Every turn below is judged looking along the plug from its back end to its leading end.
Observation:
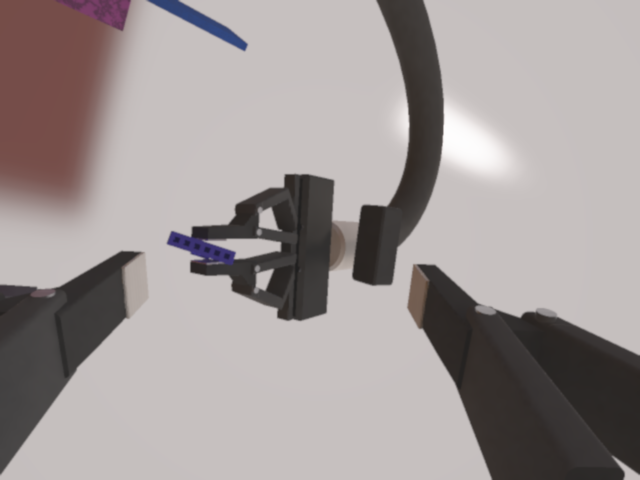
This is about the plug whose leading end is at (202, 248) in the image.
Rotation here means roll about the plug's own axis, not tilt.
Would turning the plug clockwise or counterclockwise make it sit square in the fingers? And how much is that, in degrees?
17° clockwise
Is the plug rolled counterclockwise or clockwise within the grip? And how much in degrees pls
17° counterclockwise
